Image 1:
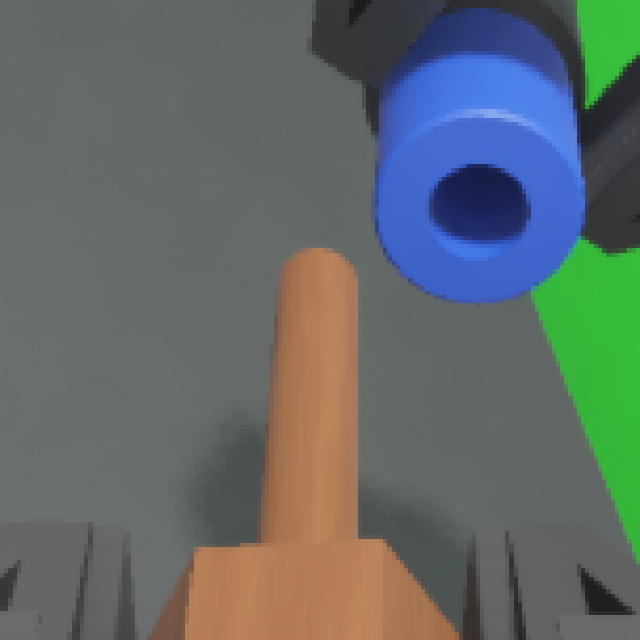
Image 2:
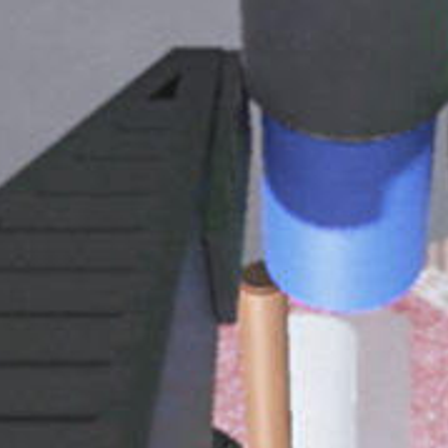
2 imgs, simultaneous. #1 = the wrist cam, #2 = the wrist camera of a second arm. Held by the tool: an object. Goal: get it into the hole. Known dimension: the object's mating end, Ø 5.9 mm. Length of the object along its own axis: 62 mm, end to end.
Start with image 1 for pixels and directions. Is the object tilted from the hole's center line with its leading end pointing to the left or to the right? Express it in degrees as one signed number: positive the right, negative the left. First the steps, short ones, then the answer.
Leading end at [317, 282]
30 mm back along its center line: [308, 505]
If it were straight, that would be at [289, 518]
The difference has a component of 18.6 px to the right
At about 16.47 px/mm, that's 18.6 / 16.47 = 1.1 mm
Its back end leans asin(1.1 / 30) = 2° that way, so its leading end points to the left
Answer: -2
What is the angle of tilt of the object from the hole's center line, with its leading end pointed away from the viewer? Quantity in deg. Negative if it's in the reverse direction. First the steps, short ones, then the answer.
If it were straight, the object would be seen about 28° from end-on
It's seen about 26° from end-on
Its back end leans 28 - 26 = 2° toward the viewer, so its leading end points away from the viewer
Answer: 2
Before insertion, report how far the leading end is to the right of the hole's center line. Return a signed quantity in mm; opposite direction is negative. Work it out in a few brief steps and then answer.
Leading end at [317, 282], hole at [478, 212]
Gap along the axis ≈ 10.6 mm
Pushed straight in, it lands at [325, 216]
Its miss has a component of 152.6 px to the left
Scale that way ≈ 12.86 px/mm
Offset = 152.6 / 12.86 = 11.9 mm
Answer: -11.9
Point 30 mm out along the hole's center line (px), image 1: [483, 420]
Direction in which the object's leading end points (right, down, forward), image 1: [0.01, -0.60, 0.80]
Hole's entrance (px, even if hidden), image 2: [345, 254]
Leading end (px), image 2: [261, 274]
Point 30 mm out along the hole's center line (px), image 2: [341, 434]
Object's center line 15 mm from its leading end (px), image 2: [266, 365]
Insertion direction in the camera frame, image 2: [0.02, -0.80, -0.60]
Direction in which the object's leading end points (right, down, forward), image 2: [0.01, -0.83, -0.56]
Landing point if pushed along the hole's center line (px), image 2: [259, 204]
